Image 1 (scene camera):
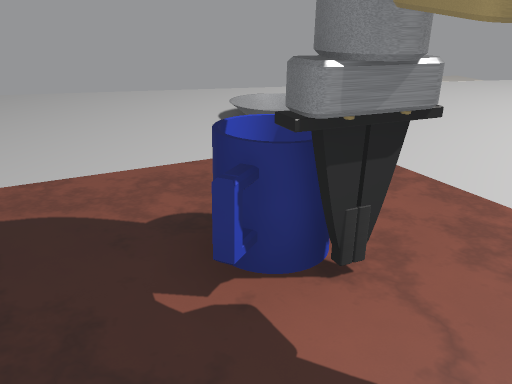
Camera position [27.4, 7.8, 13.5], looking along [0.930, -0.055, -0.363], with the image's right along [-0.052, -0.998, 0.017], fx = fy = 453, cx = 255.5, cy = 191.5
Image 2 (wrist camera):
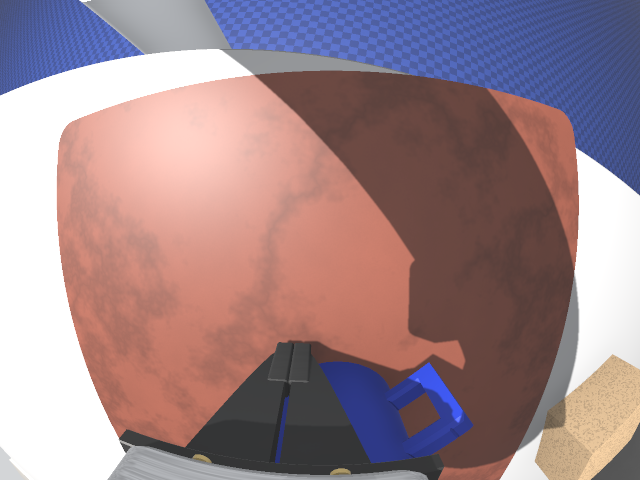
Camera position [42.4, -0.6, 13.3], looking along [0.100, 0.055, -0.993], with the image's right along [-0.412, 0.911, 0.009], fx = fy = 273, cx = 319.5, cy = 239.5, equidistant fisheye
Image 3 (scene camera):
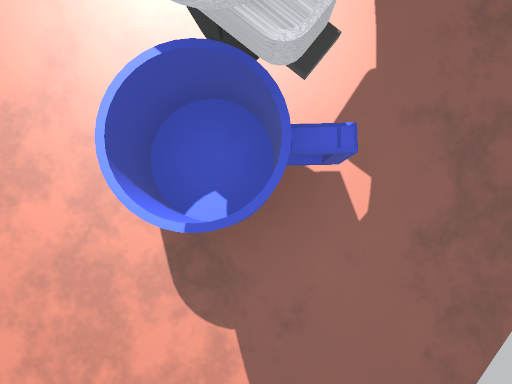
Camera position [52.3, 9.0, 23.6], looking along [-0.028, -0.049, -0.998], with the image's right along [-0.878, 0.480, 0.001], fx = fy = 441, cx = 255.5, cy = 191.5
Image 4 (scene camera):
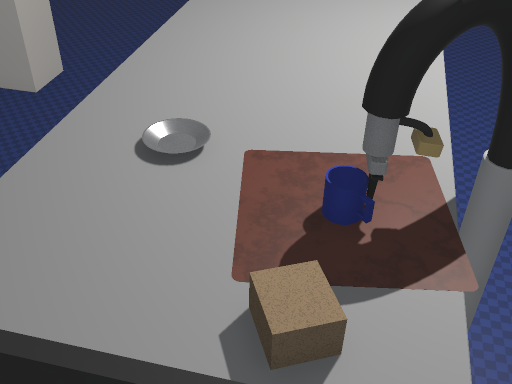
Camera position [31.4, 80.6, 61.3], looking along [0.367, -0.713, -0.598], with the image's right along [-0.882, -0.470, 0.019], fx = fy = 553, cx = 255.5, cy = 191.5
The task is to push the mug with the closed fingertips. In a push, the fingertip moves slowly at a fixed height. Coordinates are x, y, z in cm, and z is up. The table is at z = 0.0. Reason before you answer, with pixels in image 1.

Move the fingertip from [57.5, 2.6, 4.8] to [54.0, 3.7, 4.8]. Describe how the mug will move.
Center of mass: [269, 200]
Path: [306, 150] to [297, 165]
Looking along the push, its line passes 1.3 cm left of the center of mass.
Pushing on the left turns it clockwise.
Answer: It slides, and turns clockwise by about 5° (seen from above).
